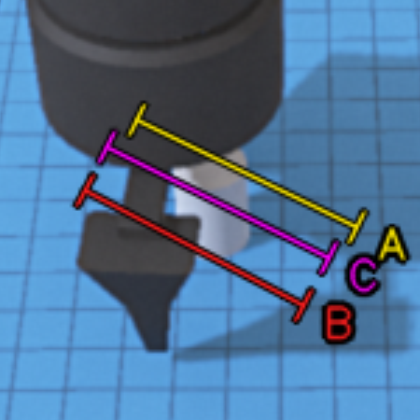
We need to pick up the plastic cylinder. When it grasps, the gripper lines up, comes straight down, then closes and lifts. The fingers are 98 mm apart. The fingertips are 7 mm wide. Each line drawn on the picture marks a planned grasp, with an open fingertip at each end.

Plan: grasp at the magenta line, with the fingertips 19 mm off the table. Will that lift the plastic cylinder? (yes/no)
yes
